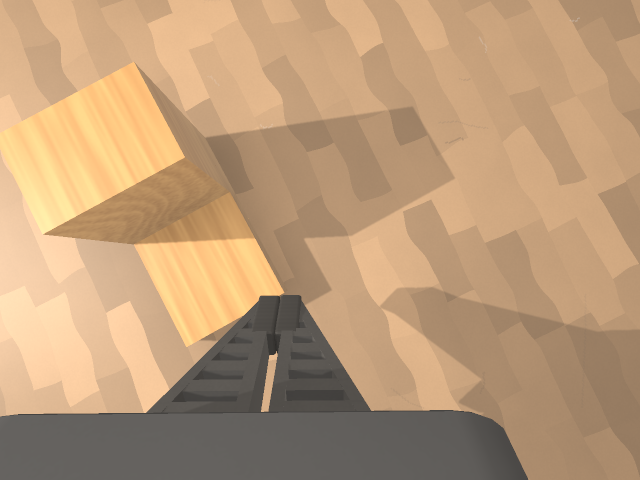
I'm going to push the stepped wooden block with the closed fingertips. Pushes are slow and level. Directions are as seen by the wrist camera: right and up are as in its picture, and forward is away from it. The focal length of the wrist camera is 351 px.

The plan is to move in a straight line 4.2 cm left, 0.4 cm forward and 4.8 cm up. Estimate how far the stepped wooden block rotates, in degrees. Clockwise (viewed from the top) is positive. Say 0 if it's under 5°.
-18
